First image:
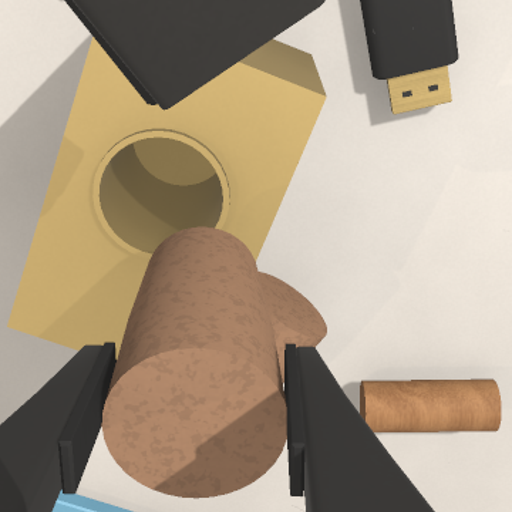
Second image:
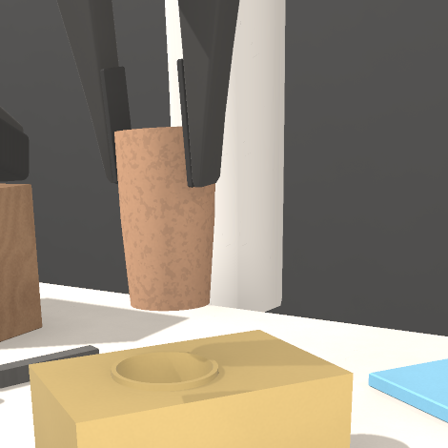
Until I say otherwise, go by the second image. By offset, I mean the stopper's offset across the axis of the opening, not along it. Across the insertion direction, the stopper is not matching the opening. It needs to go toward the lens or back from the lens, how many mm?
Toward the lens, 14 mm.
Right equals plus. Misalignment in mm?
2 mm
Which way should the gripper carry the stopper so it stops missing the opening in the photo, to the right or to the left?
It should carry it to the left.
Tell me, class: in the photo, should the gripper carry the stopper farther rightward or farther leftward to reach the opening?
It should carry it farther leftward.
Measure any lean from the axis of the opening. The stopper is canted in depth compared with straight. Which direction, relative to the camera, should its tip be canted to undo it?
Away from the camera
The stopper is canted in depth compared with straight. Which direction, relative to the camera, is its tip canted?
Toward the camera
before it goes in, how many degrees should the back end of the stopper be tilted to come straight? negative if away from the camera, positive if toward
+3.5°
